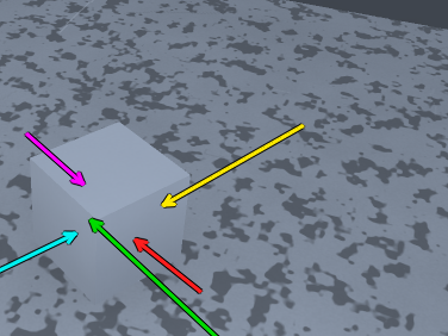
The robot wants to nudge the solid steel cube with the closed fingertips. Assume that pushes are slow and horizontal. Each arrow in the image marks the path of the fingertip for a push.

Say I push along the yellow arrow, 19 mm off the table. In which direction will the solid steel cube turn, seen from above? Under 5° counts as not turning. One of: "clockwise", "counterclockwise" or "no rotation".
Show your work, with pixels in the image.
The push goes from [302, 126] to [163, 204].
In the image, it goes mostly left.
The center of mass is at [107, 209]. Projected to the push's height, it's at [108, 191].
The push's line passes below the center of mass.
Pushing left, below the center of mass, turns it clockwise.
Answer: clockwise
